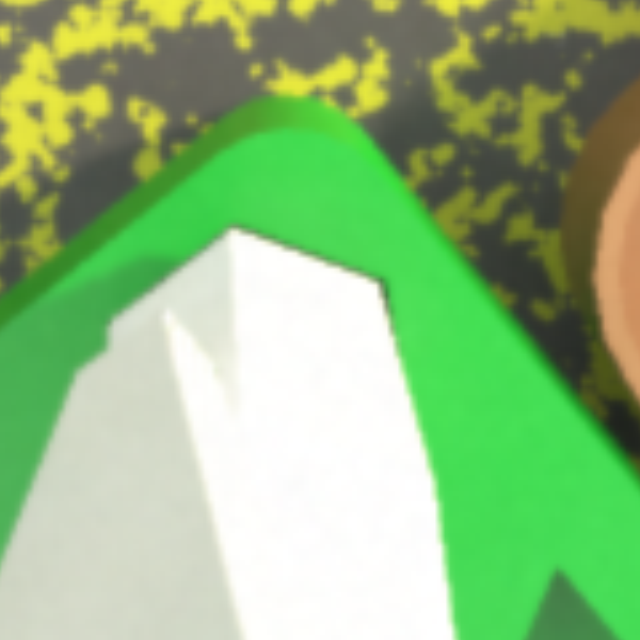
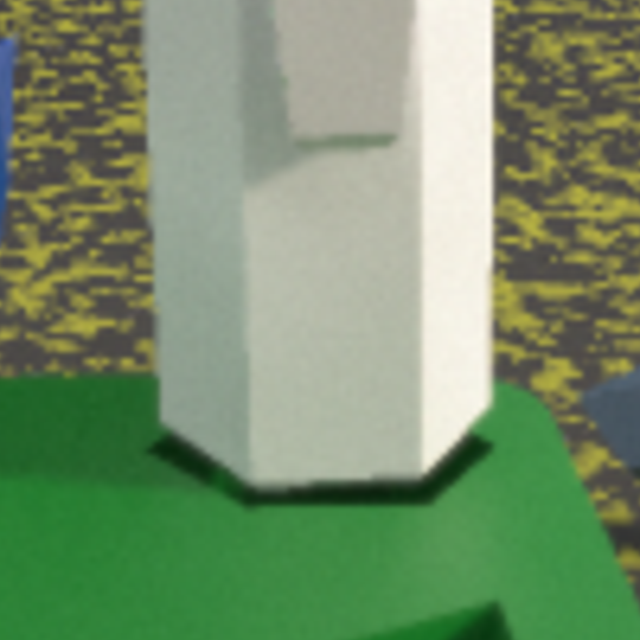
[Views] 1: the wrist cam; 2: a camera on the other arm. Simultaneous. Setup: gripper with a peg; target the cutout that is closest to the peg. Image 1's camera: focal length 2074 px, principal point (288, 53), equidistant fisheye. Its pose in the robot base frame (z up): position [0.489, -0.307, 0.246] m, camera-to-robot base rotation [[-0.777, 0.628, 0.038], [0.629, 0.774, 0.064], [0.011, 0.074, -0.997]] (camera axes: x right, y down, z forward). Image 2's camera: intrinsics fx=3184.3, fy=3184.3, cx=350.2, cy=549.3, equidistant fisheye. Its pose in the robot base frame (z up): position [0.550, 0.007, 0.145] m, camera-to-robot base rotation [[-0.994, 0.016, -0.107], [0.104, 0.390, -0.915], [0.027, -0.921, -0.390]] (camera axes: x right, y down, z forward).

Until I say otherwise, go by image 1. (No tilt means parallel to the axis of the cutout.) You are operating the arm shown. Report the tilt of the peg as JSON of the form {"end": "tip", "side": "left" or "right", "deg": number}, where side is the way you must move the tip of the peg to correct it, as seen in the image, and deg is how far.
{"end": "tip", "side": "right", "deg": 1.8}
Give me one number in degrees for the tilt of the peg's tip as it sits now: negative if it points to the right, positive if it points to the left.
+1.8°
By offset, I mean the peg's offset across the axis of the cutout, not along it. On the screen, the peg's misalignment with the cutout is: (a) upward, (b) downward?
(a) upward
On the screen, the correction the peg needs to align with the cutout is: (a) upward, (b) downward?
(b) downward
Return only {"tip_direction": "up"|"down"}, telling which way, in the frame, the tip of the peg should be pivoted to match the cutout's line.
{"tip_direction": "down"}
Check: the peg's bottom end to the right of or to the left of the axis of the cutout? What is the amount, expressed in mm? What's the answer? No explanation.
left, 0.6 mm
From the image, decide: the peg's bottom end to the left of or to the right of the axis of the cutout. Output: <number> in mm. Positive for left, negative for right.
0.6
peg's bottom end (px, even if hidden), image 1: (254, 371)
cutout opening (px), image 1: (259, 380)
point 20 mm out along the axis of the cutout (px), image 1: (259, 429)
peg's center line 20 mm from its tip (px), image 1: (259, 443)
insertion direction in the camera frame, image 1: [-0.01, -0.07, 1.00]
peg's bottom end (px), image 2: (325, 423)
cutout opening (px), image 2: (322, 447)
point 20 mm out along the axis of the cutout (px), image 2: (327, 243)
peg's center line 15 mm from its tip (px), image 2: (323, 278)
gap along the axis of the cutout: 1.9 mm
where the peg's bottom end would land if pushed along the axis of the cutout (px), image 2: (325, 442)
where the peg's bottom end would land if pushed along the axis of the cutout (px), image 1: (254, 367)
